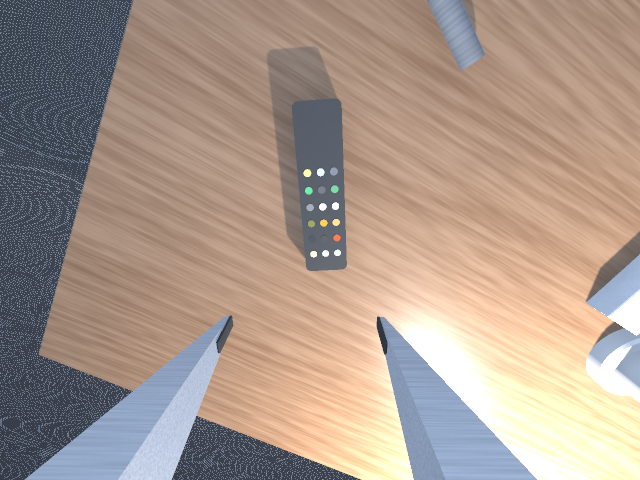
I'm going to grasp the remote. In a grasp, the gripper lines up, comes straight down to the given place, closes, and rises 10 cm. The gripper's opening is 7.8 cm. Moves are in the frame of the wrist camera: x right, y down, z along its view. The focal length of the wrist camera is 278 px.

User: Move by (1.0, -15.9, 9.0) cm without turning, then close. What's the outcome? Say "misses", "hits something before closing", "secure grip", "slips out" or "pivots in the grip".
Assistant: secure grip

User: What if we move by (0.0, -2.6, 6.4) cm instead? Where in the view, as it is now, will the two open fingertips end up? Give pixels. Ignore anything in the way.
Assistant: (259, 262) and (359, 263)

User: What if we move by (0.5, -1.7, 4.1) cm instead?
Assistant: (258, 279) and (371, 279)

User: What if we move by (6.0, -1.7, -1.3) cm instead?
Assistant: (345, 293) and (503, 294)

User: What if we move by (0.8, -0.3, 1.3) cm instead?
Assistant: (252, 308) and (385, 309)
